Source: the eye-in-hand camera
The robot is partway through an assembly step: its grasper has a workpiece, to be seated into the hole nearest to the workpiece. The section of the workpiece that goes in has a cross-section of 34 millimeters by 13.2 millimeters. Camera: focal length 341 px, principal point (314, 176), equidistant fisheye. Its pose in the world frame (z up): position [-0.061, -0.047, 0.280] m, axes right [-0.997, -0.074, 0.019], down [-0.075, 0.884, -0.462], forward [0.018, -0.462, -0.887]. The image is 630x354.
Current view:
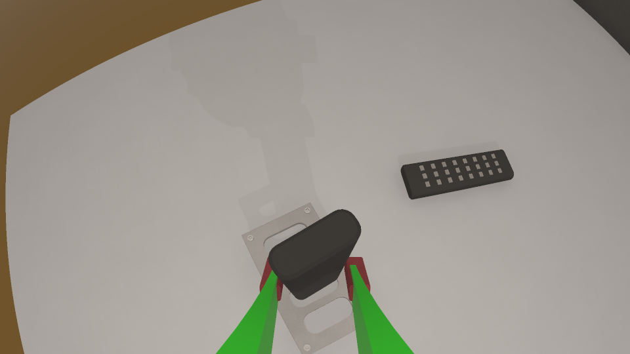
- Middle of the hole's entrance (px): (314, 289)
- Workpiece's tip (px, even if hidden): (315, 281)
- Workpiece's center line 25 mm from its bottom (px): (315, 277)
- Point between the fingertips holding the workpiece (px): (315, 264)
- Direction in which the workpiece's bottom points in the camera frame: [0.00, 0.41, 0.91]
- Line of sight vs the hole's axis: 9 degrees
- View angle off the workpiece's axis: 6 degrees
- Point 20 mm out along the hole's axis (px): (314, 284)
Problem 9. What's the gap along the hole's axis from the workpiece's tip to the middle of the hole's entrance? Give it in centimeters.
Hard to tell from nearly end-on: about 1.40 to 4.00 cm. A look from the side would settle it.
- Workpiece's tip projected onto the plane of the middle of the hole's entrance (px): (314, 286)
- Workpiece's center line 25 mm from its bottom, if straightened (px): (315, 274)
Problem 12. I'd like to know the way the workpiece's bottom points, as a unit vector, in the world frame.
[-0.01, -0.06, -1.00]
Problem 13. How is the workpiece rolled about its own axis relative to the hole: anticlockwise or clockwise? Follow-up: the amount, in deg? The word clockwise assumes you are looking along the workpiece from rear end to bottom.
3 degrees anticlockwise
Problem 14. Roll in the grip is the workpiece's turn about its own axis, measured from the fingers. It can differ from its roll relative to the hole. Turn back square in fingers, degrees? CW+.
+32°
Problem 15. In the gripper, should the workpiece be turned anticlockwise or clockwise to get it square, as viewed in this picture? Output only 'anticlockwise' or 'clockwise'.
clockwise
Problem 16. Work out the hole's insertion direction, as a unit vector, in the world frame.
[0.00, 0.00, -1.00]
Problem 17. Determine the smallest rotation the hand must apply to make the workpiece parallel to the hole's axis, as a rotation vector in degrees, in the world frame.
[4, -1, 0]
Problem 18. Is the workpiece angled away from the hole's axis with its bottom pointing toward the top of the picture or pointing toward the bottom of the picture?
Up
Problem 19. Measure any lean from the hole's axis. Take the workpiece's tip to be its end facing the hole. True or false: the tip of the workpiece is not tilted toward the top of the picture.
False
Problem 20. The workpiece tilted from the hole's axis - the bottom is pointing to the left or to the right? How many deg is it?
1 degree right
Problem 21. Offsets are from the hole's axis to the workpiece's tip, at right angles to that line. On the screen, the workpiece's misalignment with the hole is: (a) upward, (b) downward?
(a) upward
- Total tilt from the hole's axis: 4 degrees
